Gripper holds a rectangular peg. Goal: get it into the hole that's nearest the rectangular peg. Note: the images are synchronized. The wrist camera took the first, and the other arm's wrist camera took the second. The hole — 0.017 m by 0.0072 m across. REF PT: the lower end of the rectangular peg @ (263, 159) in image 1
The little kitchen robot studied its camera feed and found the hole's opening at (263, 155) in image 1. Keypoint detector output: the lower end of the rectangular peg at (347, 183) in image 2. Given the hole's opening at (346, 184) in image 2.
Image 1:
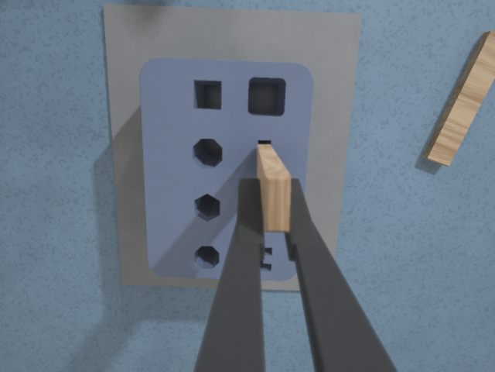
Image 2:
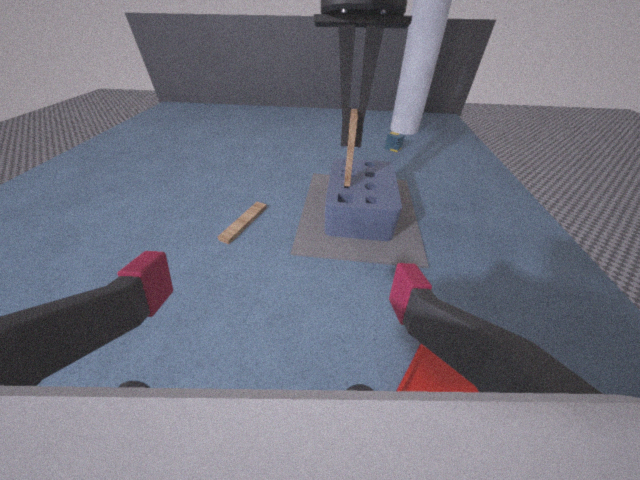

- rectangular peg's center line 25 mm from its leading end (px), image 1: (266, 167)
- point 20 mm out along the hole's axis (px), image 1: (265, 162)
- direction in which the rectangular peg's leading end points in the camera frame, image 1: [0.00, -0.22, 0.97]
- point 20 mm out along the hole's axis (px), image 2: (348, 170)
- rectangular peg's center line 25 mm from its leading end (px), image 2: (348, 165)
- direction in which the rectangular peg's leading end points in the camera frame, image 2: [-0.01, 0.71, 0.70]
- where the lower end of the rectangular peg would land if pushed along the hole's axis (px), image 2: (347, 184)
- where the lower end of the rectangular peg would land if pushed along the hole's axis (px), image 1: (263, 159)
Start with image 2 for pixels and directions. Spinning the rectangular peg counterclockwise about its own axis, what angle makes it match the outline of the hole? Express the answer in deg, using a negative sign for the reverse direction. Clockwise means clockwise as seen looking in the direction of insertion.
-2
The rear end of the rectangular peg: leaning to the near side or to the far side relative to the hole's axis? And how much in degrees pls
1° to the near side
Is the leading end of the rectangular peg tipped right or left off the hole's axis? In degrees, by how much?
0°
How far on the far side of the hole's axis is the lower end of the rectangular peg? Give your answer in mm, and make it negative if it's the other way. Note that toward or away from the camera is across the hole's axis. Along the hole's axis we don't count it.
2.0
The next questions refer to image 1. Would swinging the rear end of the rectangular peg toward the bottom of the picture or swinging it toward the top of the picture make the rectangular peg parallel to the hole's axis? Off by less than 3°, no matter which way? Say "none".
none
